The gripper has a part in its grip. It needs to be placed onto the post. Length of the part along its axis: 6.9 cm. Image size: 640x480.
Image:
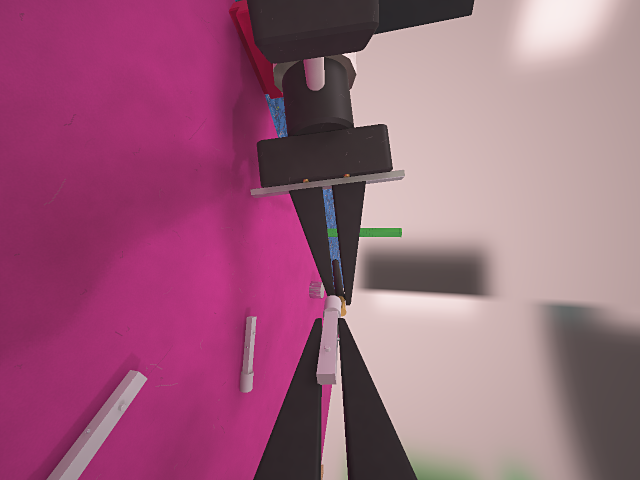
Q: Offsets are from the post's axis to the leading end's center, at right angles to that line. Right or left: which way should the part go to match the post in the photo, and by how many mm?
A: Right, 6 mm
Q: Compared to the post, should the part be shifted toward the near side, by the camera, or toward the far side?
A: Toward the far side, 11 mm.
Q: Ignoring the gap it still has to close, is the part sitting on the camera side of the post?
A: Yes
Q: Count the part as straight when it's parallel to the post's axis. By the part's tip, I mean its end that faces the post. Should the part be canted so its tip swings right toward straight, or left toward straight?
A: Left
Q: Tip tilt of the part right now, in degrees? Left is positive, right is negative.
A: -5°
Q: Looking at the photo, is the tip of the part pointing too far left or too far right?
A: It's pointing too far right.
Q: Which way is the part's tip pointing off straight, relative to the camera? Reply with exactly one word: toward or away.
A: toward
